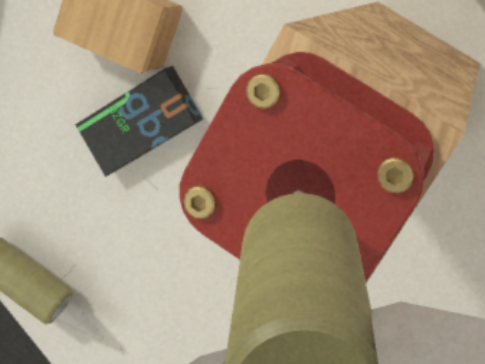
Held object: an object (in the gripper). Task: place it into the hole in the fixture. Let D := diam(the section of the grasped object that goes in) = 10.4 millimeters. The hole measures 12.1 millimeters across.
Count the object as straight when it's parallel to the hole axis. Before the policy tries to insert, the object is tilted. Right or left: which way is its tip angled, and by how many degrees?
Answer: Left, 15 degrees
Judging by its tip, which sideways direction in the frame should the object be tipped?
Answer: Right
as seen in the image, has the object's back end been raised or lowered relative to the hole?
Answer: it's been lowered.
